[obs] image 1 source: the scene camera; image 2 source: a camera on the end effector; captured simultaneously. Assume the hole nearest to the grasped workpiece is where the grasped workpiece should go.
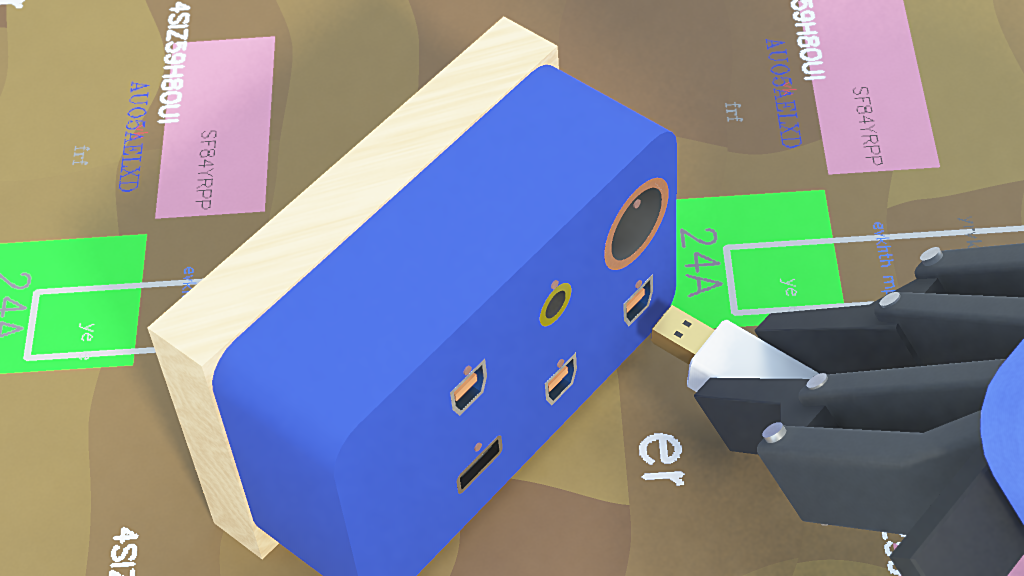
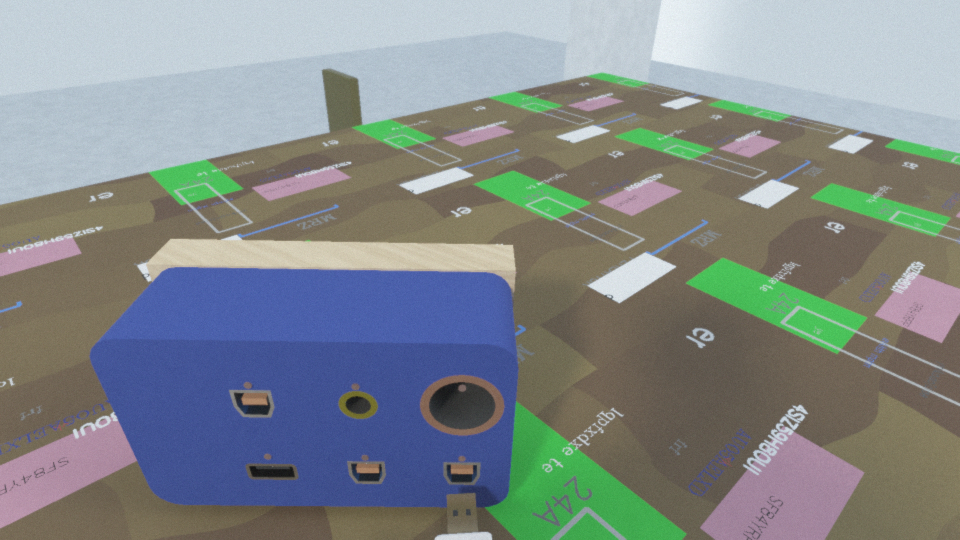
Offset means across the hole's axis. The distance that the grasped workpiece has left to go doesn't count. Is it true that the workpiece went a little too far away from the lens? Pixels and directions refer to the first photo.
Yes

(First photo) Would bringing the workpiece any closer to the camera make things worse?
No

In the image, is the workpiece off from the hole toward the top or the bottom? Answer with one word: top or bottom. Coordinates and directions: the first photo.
bottom

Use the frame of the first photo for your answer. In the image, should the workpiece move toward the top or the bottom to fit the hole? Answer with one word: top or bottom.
top

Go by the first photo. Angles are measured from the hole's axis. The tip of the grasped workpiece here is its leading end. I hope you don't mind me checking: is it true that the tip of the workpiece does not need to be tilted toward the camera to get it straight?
Yes
